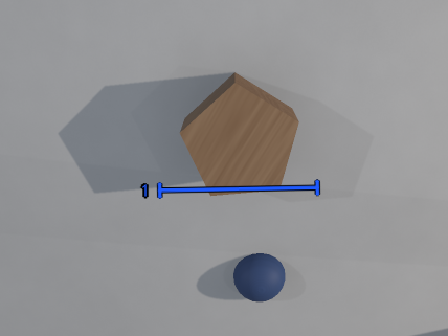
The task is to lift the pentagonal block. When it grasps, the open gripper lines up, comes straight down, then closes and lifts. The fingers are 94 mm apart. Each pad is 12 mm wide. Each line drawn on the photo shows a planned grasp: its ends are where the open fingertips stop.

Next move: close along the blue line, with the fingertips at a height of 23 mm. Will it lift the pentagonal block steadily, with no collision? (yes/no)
yes
